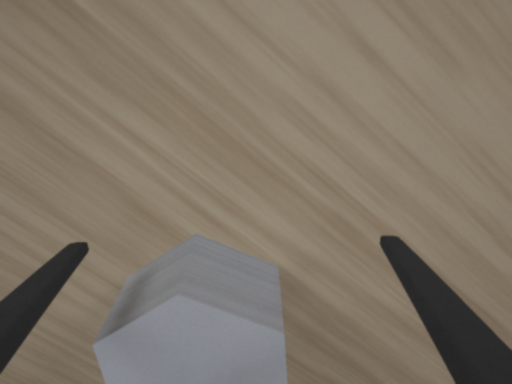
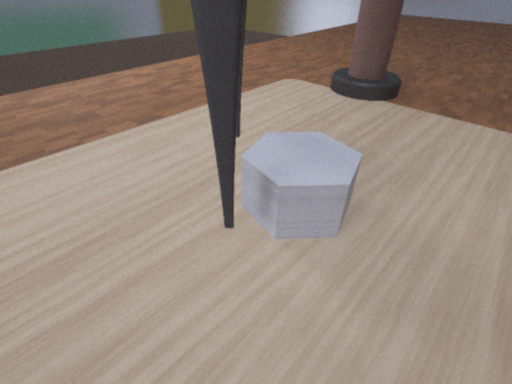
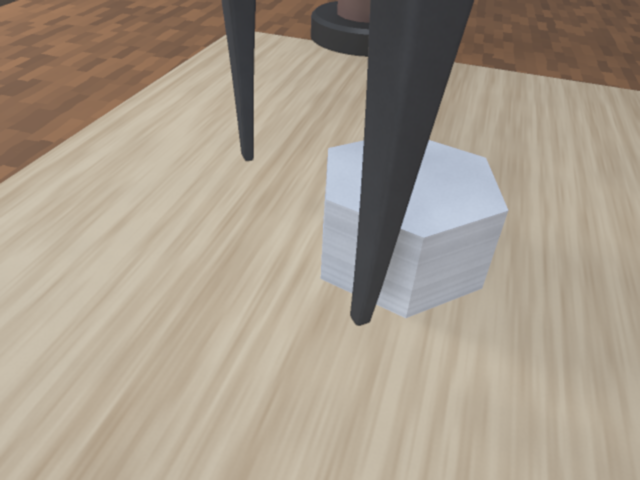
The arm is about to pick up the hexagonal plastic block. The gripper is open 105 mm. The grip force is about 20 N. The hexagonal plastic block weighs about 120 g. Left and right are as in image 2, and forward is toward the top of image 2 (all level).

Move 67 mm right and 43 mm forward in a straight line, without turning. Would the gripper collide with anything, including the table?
Yes
